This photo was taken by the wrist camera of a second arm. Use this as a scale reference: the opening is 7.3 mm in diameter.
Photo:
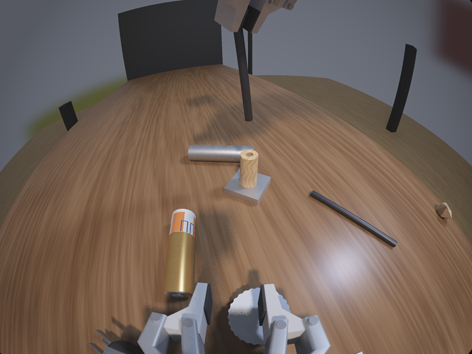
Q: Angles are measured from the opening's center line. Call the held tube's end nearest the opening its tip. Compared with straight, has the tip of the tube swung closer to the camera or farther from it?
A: farther

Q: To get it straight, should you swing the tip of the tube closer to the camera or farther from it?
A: closer

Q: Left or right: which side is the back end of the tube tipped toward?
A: Left
